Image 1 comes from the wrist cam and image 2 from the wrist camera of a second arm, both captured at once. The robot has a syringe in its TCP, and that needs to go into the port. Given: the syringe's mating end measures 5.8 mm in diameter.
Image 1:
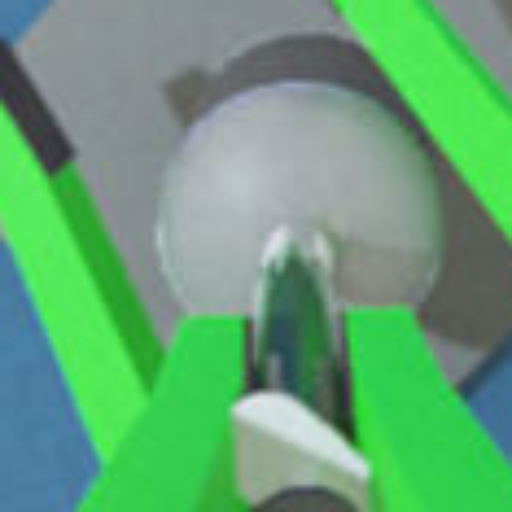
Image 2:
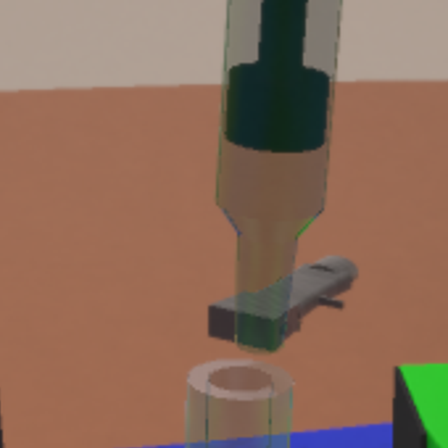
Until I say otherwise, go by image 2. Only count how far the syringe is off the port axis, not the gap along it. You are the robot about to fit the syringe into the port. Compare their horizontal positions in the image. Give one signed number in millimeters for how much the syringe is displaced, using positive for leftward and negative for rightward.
-2 mm

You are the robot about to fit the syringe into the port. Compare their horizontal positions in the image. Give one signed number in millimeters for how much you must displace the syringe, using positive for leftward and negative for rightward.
+2 mm

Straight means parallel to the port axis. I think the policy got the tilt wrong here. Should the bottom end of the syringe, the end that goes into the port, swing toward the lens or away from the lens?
toward

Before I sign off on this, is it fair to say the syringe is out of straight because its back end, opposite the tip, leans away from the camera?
No

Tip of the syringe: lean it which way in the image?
Right

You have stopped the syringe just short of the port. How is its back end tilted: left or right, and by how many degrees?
Right, 1.6°

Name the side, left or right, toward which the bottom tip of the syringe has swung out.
left

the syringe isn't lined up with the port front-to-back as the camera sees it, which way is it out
back, away from the camera
